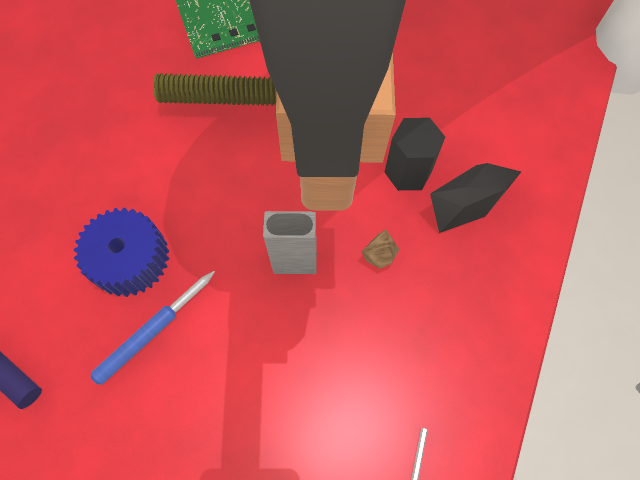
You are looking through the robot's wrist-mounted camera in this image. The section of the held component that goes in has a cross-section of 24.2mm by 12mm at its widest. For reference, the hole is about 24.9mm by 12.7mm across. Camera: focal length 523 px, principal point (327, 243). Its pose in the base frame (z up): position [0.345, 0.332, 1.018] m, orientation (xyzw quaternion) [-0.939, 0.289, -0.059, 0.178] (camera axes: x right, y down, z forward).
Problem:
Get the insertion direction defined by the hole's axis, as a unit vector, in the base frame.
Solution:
[0.00, 0.00, -1.00]

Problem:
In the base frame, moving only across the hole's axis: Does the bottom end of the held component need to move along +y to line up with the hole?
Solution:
Yes

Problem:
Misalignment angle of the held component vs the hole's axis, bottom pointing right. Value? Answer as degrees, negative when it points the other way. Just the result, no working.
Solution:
-1

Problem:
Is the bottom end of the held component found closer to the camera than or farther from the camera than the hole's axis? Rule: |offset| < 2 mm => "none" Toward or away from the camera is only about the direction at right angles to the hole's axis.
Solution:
Closer

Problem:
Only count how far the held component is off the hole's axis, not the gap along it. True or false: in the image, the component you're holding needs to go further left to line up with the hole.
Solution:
True

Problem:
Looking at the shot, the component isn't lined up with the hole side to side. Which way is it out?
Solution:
Right
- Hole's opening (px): (289, 224)
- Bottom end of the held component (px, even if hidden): (326, 199)
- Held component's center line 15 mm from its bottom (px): (327, 186)
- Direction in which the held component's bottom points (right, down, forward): [-0.03, 0.32, 0.95]
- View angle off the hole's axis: 24 deg
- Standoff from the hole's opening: 32.7 mm
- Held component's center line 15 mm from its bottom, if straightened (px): (327, 184)
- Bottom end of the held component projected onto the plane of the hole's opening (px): (326, 227)
